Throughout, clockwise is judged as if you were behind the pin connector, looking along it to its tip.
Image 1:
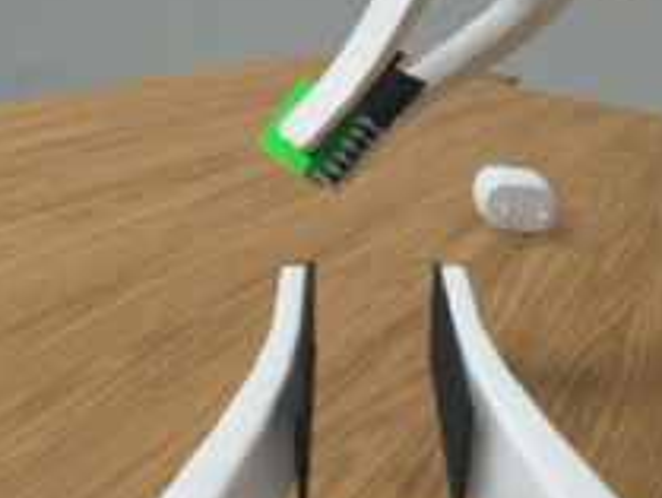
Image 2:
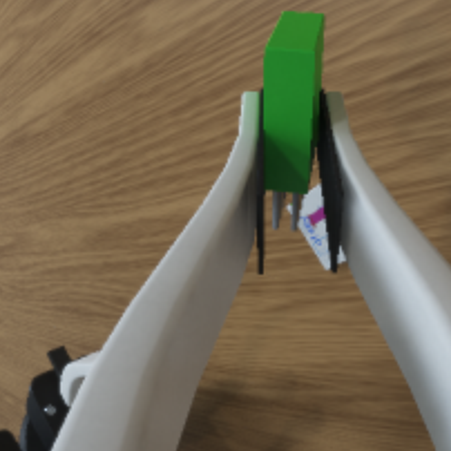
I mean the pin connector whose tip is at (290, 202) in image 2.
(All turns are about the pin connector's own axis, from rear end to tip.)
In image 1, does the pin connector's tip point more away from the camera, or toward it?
Toward

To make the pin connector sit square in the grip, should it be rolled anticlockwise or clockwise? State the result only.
Anticlockwise
